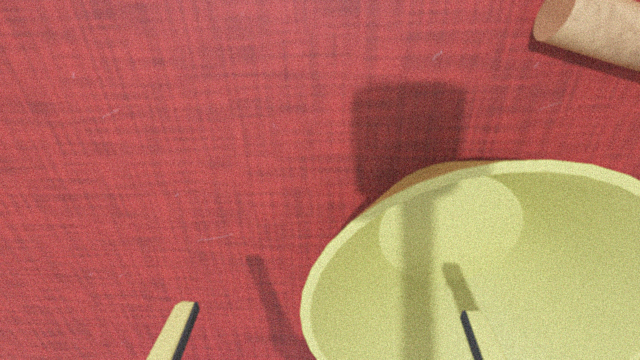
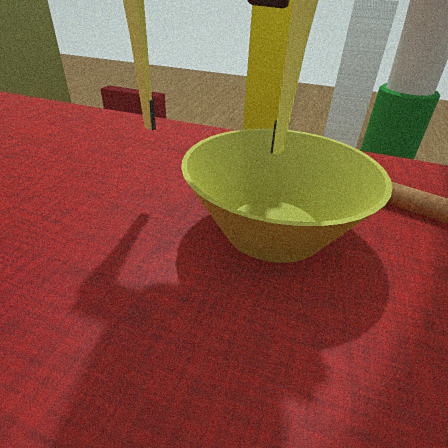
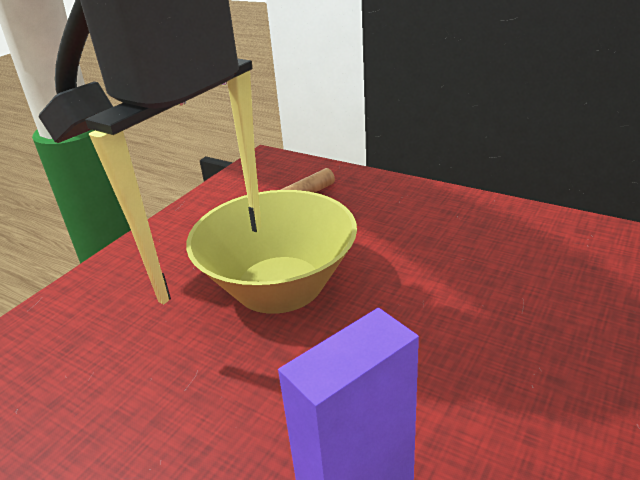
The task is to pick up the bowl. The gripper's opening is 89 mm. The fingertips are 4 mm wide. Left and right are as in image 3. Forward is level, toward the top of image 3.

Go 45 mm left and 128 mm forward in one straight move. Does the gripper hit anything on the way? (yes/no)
no
